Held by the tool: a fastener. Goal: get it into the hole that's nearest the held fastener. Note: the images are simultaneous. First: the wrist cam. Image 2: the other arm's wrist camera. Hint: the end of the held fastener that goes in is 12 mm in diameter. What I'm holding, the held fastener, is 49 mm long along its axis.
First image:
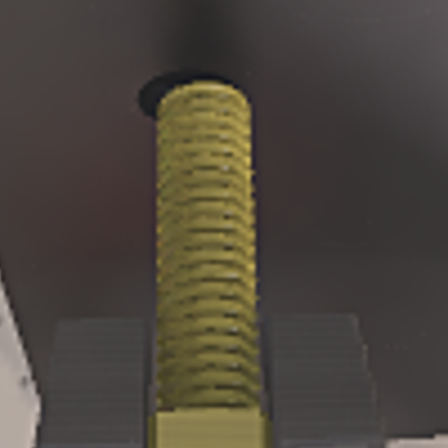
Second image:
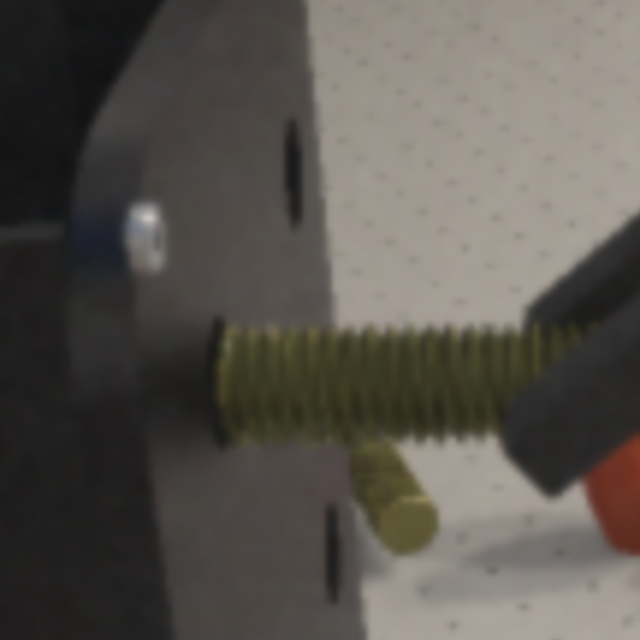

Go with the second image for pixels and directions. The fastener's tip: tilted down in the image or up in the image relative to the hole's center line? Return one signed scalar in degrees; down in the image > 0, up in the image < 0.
-1.0
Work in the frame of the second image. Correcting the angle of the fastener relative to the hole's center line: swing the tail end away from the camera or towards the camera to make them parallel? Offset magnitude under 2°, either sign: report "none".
none
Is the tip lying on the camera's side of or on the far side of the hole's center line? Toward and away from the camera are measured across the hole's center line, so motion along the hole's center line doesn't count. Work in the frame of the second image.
far side
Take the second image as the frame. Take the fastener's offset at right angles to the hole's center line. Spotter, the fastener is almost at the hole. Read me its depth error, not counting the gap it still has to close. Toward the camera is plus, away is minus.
-2 mm
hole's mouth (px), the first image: (188, 98)
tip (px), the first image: (203, 105)
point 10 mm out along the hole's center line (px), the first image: (189, 170)
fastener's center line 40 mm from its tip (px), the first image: (208, 439)
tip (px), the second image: (228, 386)
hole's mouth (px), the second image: (220, 383)
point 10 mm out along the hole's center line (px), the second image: (324, 380)
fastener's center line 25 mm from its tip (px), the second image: (488, 384)
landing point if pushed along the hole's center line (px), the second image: (225, 386)
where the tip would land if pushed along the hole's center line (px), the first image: (203, 103)
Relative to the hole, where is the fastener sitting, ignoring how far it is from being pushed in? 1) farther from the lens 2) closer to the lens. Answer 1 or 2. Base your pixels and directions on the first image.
1
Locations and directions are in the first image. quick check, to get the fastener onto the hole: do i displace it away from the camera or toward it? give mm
toward the camera, 1 mm
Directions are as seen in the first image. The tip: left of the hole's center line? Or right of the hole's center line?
right
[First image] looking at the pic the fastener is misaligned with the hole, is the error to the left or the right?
to the right
